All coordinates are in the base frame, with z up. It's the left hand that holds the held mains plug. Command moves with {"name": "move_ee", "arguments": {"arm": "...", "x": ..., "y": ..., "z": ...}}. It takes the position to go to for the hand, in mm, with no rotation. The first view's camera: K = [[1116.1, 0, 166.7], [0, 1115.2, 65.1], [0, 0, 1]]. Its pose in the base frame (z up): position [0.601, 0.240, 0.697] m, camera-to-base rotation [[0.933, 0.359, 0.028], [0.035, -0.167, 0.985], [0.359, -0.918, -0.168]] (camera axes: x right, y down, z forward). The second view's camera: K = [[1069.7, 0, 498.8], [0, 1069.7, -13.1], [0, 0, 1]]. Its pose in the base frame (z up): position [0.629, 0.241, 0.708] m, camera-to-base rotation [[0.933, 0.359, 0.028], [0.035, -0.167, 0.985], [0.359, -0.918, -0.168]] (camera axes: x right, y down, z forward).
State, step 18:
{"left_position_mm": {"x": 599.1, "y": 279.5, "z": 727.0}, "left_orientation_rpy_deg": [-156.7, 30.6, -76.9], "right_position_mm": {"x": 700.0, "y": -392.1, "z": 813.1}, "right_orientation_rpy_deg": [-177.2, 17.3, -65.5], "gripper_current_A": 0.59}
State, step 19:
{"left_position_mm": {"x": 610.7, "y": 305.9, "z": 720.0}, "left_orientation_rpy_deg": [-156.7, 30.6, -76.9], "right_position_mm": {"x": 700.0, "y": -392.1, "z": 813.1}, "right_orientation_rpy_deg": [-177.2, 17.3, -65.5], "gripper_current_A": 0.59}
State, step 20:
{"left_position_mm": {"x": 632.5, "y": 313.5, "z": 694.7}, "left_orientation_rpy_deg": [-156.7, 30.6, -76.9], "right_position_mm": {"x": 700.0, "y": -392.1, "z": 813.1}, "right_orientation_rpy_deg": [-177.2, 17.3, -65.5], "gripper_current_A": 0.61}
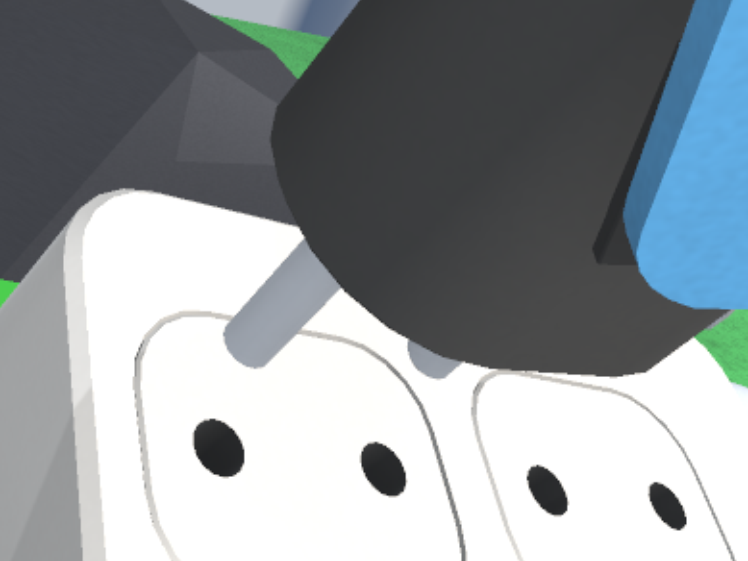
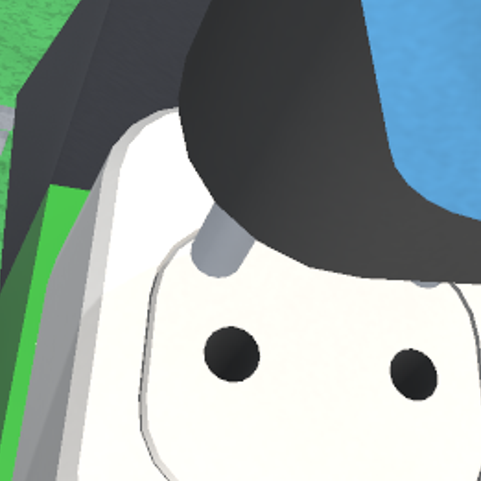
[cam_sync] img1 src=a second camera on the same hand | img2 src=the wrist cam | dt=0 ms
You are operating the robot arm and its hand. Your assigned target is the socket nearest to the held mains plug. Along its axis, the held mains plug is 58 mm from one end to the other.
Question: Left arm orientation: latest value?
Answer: [-156.7, 30.6, -76.9]

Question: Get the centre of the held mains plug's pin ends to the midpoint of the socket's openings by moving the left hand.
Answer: {"name": "move_ee", "arguments": {"arm": "left", "x": 636.0, "y": 322.5, "z": 680.6}}

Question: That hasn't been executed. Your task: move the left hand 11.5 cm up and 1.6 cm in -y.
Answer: {"name": "move_ee", "arguments": {"arm": "left", "x": 632.5, "y": 297.5, "z": 809.7}}
